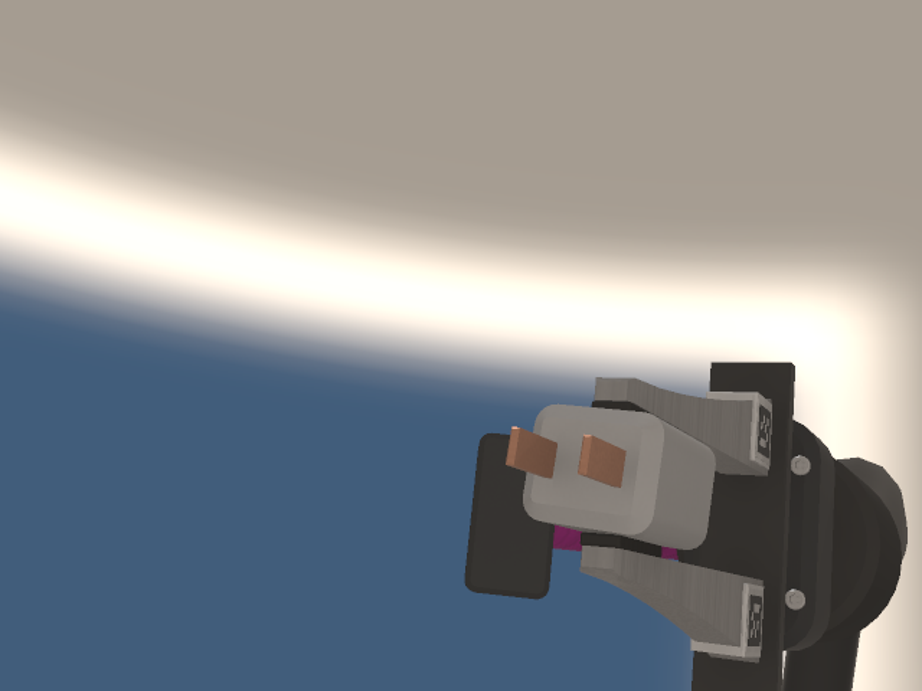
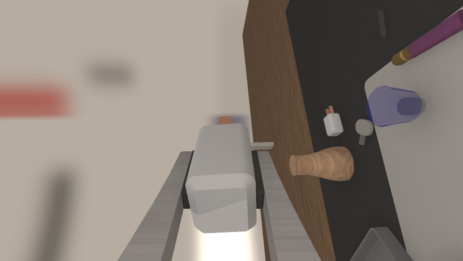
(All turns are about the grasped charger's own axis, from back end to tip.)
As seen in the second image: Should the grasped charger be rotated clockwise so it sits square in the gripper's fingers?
Yes
